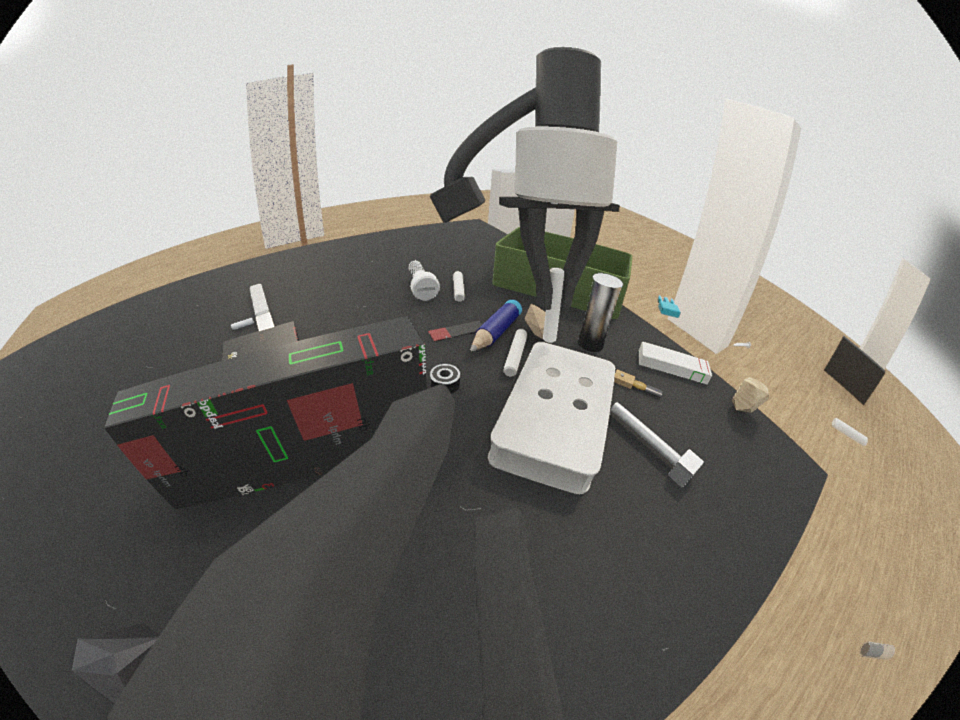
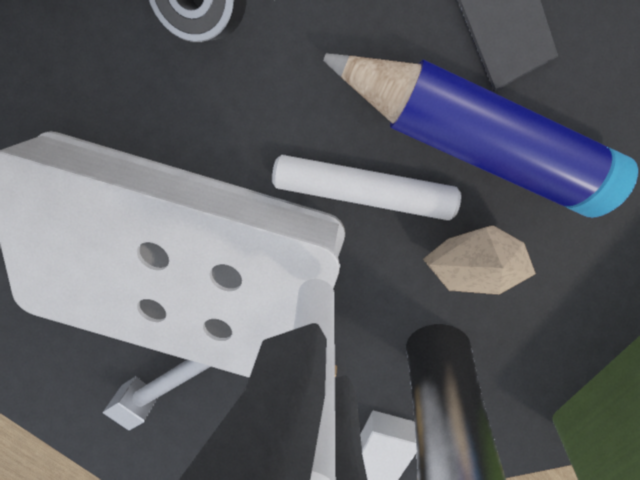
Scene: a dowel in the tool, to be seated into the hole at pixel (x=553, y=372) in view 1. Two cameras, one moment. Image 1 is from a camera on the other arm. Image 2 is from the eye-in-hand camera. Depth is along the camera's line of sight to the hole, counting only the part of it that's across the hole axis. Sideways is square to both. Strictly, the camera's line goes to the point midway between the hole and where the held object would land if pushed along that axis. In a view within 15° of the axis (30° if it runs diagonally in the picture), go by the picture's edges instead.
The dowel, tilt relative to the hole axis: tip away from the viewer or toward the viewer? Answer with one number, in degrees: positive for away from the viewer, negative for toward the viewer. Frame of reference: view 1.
-6
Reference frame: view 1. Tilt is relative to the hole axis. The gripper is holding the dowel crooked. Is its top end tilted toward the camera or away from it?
away
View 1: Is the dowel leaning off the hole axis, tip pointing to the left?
No
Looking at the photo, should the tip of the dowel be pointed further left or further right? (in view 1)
It should be pointed further left.
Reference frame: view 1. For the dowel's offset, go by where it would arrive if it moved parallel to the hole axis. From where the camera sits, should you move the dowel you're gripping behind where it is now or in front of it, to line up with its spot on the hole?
In front
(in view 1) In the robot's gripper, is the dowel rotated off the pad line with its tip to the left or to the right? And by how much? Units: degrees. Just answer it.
0 deg
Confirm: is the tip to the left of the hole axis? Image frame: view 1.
Yes
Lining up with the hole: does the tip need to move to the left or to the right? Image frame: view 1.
Right
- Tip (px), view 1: (549, 340)
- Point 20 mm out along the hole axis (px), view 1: (558, 351)
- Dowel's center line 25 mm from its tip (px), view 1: (552, 311)
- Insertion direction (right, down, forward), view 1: [-0.05, 0.79, 0.61]
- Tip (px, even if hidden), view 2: (316, 291)
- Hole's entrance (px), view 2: (225, 278)
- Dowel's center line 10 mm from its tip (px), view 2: (314, 311)
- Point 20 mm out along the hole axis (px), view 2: (202, 318)
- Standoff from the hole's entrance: 7.1 mm
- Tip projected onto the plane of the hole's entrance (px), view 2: (319, 277)
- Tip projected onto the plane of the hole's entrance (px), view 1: (547, 347)
